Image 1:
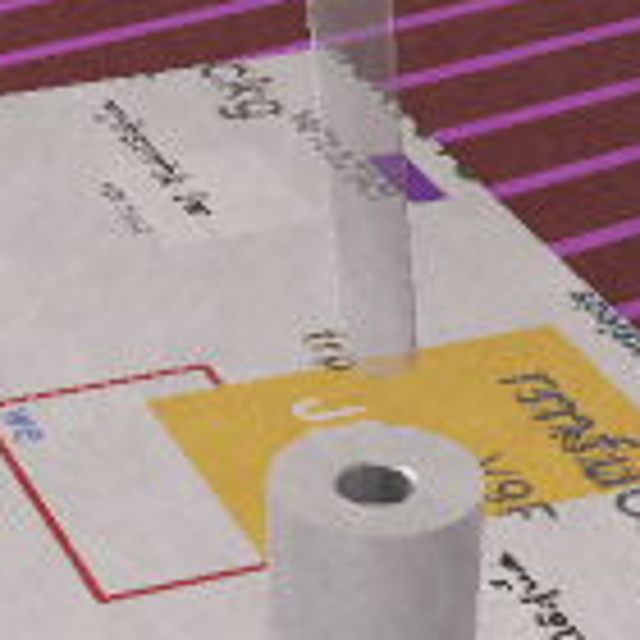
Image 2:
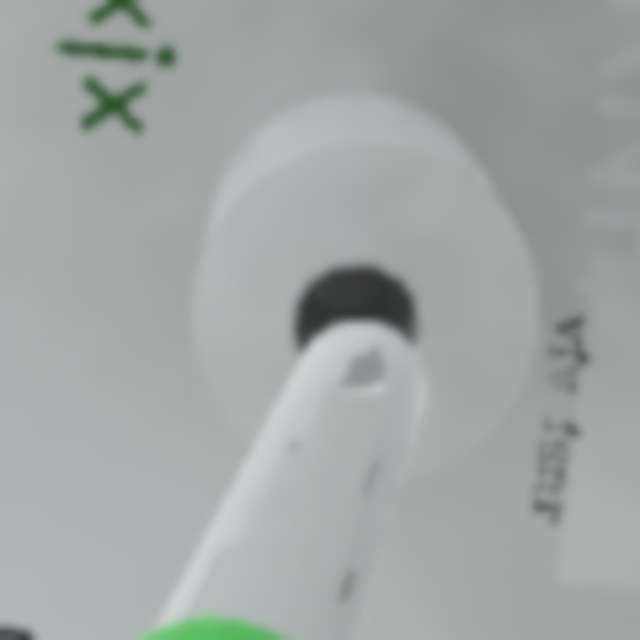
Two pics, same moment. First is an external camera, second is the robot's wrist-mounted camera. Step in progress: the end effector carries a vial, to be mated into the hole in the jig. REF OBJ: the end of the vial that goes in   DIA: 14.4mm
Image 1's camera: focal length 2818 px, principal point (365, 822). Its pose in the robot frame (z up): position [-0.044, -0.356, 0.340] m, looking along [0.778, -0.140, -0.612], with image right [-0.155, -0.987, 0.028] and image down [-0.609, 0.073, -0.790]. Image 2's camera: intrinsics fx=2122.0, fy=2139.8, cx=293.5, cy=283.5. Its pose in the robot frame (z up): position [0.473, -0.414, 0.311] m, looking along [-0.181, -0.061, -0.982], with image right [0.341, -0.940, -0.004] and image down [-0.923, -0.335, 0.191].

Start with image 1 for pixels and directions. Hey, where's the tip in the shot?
(380, 361)

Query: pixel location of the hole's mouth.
(375, 483)

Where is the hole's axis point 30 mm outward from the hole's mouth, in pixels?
(380, 345)

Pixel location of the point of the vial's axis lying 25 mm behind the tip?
(370, 245)

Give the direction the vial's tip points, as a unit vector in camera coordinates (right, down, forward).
[0.08, 0.74, 0.67]

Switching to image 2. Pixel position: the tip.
(362, 383)

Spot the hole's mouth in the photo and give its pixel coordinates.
(356, 328)

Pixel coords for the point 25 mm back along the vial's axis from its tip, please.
(337, 446)

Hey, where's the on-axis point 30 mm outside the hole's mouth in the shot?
(363, 386)

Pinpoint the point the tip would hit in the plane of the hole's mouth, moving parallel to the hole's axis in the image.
(356, 331)

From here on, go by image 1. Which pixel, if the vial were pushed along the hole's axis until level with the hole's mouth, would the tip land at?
(376, 484)

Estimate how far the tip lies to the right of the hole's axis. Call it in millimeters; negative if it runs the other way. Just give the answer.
+0.2

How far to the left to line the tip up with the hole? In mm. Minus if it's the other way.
+0.2

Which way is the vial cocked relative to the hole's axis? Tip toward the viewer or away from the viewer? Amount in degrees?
4° away

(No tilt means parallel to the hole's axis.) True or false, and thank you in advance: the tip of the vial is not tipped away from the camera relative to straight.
False

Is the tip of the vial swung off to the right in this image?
Yes.

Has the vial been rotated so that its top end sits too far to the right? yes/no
no

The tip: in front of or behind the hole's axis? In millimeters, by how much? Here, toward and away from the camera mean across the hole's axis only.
0.4 mm in front

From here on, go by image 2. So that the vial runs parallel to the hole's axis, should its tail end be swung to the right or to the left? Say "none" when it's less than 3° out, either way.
right

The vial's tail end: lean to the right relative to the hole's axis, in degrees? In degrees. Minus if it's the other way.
-7
